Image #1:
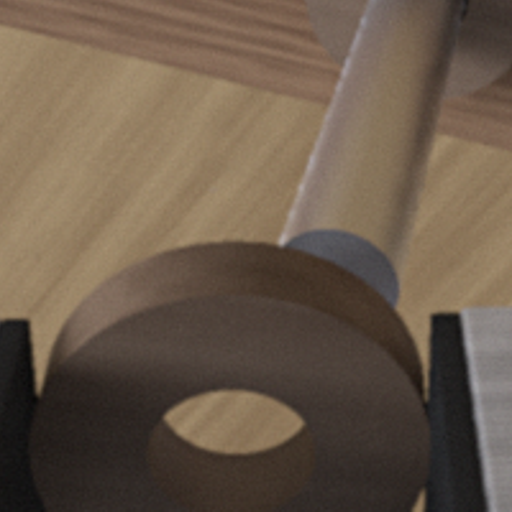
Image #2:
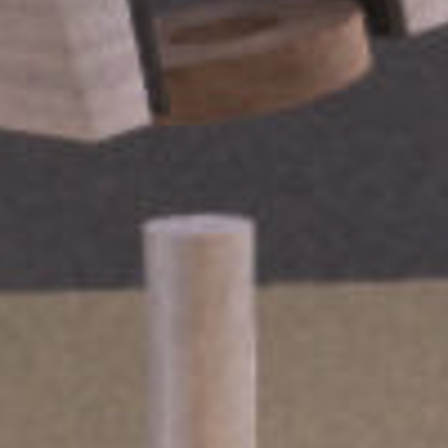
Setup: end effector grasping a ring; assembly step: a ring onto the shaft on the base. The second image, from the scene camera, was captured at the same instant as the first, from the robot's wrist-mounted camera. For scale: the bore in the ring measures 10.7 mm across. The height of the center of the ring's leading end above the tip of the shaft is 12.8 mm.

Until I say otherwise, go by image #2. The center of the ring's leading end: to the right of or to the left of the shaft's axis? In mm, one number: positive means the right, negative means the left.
+3.5
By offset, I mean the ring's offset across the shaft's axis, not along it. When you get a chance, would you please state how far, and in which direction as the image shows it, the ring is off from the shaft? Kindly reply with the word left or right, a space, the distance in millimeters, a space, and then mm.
right 3.5 mm
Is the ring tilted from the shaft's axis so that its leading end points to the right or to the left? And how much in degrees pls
10° right
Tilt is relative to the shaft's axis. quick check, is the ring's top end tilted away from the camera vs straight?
no
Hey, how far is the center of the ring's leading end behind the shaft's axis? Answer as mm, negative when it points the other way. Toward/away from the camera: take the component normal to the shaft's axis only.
+2.6
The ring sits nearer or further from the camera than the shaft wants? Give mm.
Further, 2.6 mm.
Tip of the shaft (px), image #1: (334, 284)
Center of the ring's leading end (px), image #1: (236, 393)
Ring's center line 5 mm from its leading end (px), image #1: (232, 448)
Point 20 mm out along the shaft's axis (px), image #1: (276, 478)
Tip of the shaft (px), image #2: (198, 225)
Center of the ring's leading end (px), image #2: (235, 87)
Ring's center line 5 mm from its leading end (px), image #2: (225, 36)
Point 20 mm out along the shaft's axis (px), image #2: (195, 15)
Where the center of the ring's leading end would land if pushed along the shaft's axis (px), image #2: (236, 219)
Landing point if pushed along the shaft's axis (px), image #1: (277, 279)
